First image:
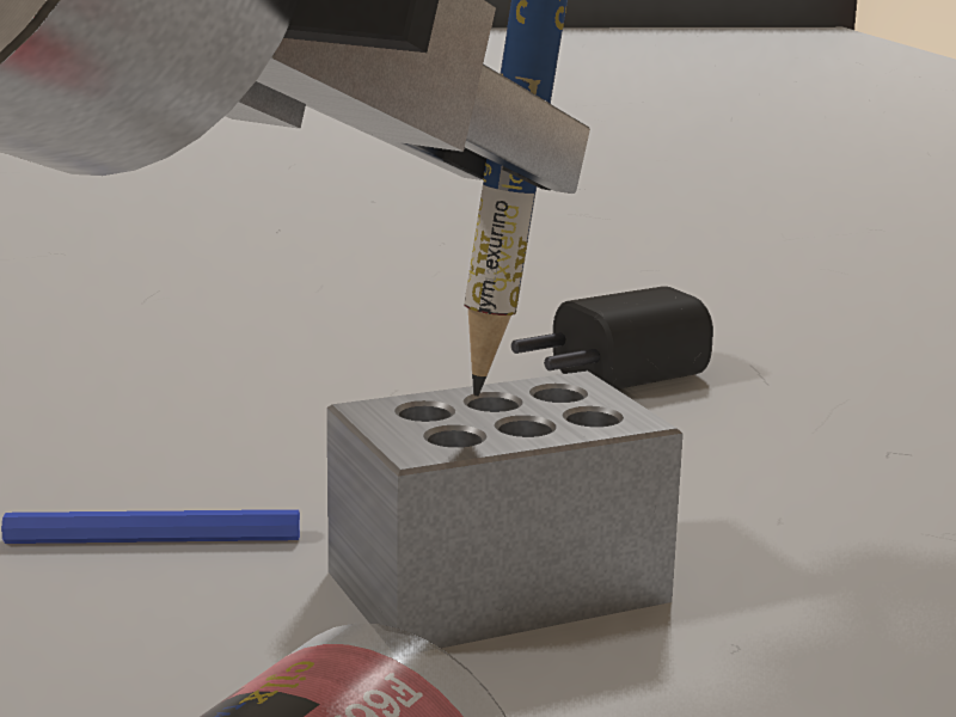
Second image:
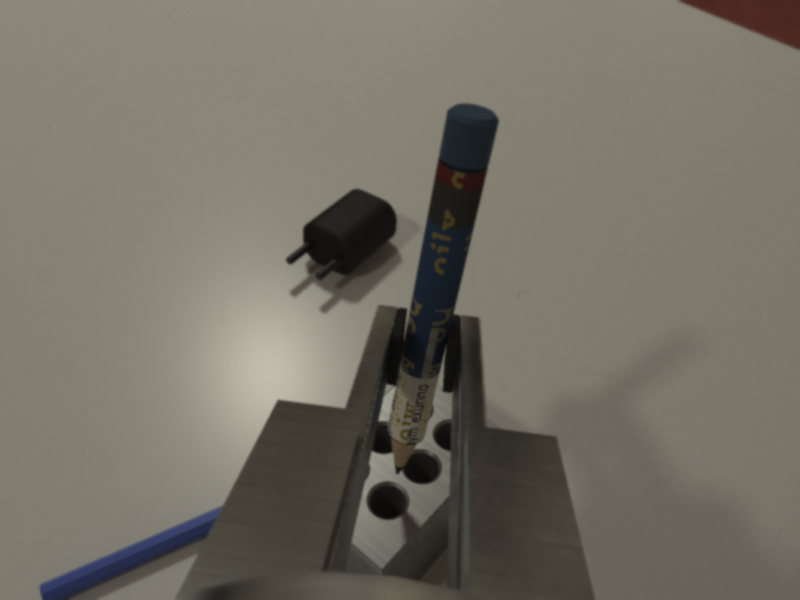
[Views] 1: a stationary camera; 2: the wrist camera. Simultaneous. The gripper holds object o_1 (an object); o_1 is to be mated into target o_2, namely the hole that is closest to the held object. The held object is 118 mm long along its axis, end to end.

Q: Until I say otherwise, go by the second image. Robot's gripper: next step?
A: Swing the object's tail end 4 degrees left and 8 degrees toward the camera, pivoting on its leading end. Move the object 2 mm left and 5 mm toward the camera. Then guide it straight in.
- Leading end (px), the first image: (476, 395)
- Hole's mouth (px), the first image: (455, 436)
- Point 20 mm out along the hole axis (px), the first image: (456, 347)
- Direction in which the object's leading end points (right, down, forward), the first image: [-0.15, 0.96, 0.22]
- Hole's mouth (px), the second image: (387, 500)
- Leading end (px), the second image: (397, 473)
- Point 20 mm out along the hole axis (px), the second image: (391, 465)
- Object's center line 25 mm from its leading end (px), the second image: (409, 417)
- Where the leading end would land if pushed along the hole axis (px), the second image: (396, 486)
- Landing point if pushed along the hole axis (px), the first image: (475, 430)

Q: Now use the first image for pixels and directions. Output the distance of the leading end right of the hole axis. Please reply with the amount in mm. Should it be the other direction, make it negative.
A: 4

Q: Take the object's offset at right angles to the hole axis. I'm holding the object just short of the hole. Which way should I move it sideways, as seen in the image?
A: Left.
